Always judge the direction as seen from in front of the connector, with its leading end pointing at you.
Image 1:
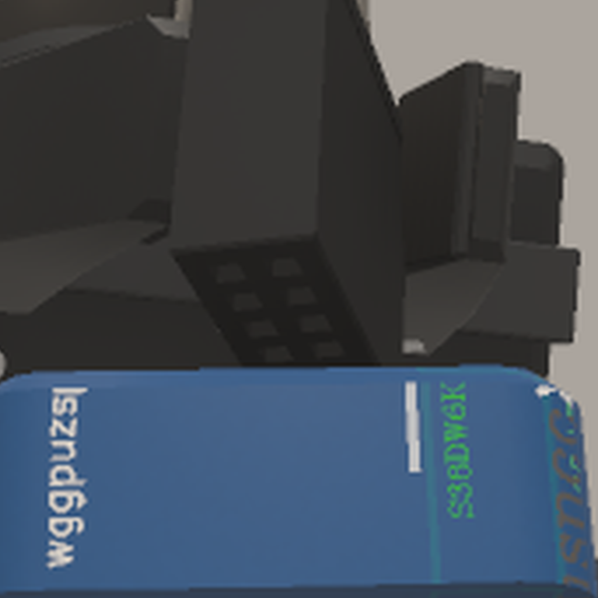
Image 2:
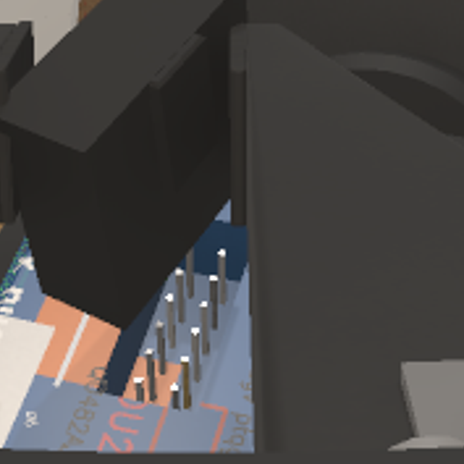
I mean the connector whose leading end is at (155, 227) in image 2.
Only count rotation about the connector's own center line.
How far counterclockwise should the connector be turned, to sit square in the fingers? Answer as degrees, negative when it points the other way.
-31
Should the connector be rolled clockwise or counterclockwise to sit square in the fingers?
clockwise
